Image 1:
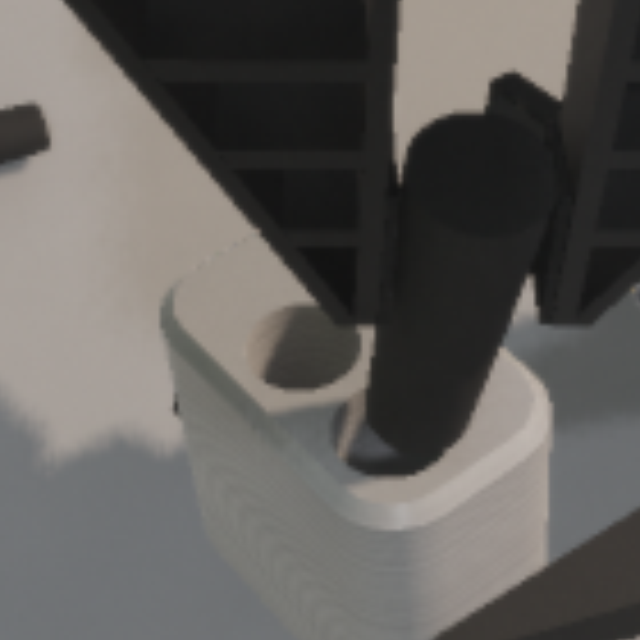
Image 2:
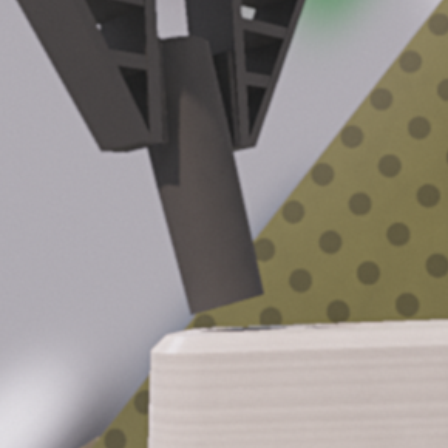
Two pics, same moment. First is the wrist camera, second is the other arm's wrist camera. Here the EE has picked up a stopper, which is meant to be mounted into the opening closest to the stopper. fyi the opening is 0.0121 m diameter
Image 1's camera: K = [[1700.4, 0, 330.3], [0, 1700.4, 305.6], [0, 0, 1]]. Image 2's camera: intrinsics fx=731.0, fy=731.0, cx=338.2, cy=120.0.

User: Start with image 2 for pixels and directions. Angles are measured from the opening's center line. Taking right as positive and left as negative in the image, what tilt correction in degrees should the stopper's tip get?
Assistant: -14°
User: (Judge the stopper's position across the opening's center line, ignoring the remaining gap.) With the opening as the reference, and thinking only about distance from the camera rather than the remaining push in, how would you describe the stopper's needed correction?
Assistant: Further from the camera
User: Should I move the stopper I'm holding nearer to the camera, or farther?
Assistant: I should move it farther.
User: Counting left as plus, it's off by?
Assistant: 2 mm
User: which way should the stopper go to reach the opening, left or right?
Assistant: right
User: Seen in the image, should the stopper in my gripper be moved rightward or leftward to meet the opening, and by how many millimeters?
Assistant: Rightward, 2 mm
